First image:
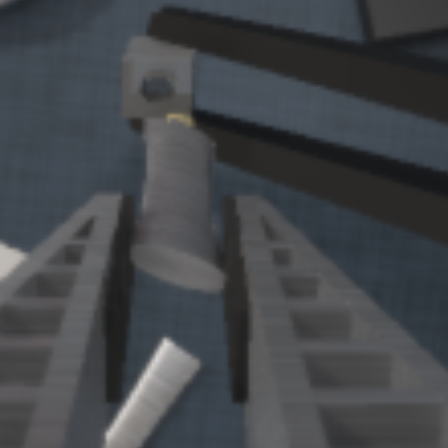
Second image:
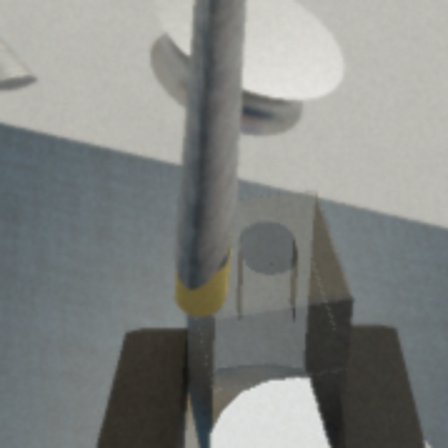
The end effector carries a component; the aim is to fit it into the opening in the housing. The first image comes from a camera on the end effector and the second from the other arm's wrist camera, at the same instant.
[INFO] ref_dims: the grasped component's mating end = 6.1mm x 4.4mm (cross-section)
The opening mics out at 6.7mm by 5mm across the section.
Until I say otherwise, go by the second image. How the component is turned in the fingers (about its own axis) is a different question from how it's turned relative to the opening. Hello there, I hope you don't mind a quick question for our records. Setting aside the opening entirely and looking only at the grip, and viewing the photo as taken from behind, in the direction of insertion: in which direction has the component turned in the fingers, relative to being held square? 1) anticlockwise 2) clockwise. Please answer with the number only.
2
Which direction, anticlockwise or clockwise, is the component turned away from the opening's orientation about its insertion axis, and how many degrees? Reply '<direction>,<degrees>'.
clockwise,19
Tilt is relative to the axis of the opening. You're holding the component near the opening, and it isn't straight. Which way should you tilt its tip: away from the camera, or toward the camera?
toward
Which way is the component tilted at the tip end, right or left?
Left
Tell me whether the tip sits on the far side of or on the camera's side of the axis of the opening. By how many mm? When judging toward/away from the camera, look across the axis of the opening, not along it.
5.9 mm to the camera's side
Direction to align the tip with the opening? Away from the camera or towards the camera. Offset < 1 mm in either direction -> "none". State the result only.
away
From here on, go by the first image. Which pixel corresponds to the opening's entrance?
(157, 89)
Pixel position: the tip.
(179, 124)
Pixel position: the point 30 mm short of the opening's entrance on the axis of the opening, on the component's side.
(145, 128)
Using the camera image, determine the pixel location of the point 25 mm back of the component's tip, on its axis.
(179, 157)
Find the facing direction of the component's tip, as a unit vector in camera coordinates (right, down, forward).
[-0.01, -0.25, 0.97]
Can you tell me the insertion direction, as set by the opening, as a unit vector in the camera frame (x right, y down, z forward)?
[0.04, -0.27, 0.96]
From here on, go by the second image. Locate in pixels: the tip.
(201, 289)
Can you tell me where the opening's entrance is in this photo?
(268, 247)
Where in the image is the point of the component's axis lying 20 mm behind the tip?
(213, 112)
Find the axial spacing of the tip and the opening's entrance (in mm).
0.7
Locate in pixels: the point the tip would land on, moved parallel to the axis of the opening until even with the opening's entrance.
(201, 295)
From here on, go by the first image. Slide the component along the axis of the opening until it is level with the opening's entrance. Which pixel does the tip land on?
(179, 124)
